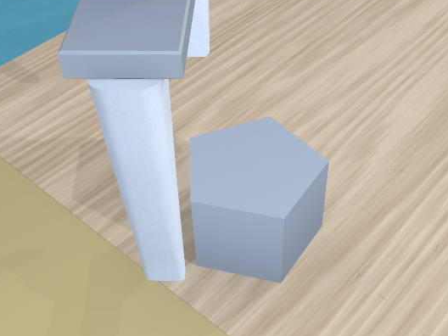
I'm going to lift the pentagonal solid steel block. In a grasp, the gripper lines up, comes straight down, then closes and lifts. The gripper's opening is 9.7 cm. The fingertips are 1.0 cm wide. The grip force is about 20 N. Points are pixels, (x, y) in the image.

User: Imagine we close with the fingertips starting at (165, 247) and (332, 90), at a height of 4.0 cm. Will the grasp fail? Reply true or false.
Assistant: true
